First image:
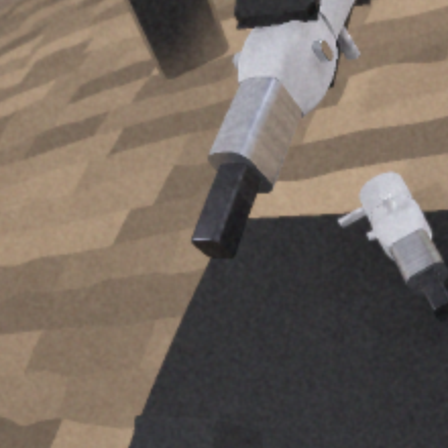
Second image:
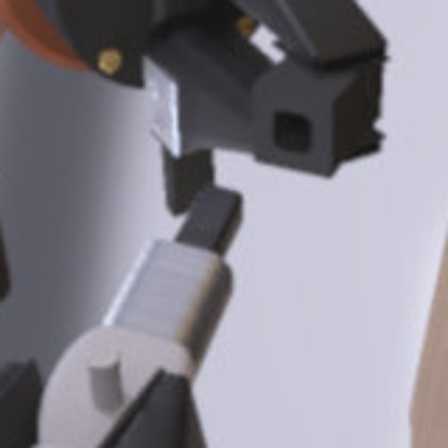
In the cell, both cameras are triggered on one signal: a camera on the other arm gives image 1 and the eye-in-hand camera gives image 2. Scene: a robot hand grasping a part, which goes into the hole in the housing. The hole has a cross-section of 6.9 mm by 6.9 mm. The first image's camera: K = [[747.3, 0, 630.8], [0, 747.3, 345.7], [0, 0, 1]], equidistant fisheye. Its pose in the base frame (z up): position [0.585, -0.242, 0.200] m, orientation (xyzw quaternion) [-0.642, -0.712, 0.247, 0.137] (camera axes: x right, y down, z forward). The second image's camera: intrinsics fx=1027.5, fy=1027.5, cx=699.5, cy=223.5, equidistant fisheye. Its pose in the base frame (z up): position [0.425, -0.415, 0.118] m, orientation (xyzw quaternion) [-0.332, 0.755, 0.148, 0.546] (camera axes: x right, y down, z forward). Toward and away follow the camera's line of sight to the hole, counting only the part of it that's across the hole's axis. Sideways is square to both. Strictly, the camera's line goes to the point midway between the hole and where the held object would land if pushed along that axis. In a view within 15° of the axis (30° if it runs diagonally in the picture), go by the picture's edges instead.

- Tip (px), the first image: [212, 249]
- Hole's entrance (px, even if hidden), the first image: [200, 424]
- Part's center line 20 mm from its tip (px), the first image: [253, 141]
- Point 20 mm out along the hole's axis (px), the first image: [216, 287]
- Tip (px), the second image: [223, 203]
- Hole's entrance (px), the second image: [291, 132]
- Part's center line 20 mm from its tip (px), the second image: [170, 306]
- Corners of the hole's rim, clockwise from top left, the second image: [272, 108], [311, 117], [311, 156], [272, 147]
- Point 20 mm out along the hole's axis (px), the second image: [233, 196]
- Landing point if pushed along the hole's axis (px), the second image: [303, 116]
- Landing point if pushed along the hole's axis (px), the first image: [189, 425]
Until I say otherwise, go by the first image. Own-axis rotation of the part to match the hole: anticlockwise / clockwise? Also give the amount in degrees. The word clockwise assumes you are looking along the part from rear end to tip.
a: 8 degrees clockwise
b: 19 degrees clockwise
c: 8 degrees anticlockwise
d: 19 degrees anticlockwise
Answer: c
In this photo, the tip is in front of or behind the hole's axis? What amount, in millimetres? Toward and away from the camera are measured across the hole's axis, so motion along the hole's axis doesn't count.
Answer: 3.5 mm behind
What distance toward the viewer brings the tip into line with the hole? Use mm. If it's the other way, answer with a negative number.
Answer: 3.5
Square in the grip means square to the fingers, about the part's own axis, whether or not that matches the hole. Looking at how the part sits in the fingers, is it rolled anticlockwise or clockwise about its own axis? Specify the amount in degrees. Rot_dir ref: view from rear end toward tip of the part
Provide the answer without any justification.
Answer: 18 degrees clockwise
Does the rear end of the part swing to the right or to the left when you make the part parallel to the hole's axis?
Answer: Left
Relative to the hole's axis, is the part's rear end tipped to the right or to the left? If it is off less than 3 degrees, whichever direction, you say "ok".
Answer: Right
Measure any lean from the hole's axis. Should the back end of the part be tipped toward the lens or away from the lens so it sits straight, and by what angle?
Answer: Toward the lens, 3°
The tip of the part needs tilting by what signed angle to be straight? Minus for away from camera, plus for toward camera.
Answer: -3°
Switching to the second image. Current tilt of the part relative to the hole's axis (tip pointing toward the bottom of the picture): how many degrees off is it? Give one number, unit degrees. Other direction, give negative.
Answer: -10
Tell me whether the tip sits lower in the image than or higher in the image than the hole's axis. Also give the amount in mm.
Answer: 0.4 mm higher
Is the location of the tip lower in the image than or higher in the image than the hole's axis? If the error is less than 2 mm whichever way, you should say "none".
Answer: none
